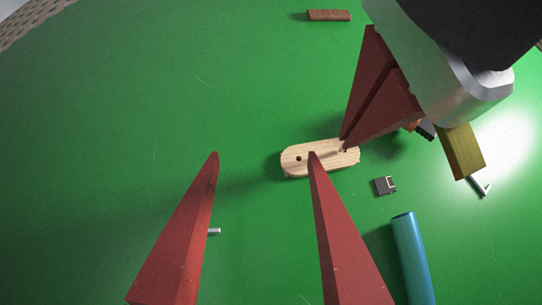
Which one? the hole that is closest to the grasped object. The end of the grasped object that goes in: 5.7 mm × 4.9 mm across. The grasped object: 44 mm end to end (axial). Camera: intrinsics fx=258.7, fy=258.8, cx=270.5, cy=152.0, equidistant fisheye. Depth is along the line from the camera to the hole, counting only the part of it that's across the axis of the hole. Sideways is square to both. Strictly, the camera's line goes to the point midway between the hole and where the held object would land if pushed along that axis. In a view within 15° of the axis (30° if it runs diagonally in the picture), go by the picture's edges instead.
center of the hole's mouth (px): (344, 150)
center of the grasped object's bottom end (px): (340, 150)
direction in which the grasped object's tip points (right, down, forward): [-0.02, 0.30, 0.95]
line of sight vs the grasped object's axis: 24 degrees
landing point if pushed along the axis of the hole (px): (340, 151)
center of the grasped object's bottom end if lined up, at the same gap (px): (344, 149)
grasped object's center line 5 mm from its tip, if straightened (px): (341, 147)

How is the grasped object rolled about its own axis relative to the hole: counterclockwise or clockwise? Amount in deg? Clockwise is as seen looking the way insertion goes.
Hard to tell from this view: somewhere between 3 degrees clockwise and 44 degrees counterclockwise. I'd look again from closer, or from another side.

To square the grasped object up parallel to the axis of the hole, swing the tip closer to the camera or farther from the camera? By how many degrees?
Can't tell exactly from this view: probably between 40 degrees closer and 8 degrees farther. I'd look again from closer, or from another side.

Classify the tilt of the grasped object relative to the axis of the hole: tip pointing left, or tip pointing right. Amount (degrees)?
Can't tell exactly from this view: probably between 16 degrees left and 25 degrees right. A closer look or another angle would help.

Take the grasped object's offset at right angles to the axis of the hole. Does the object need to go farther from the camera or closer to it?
Farther from the camera, by 3.0 mm.
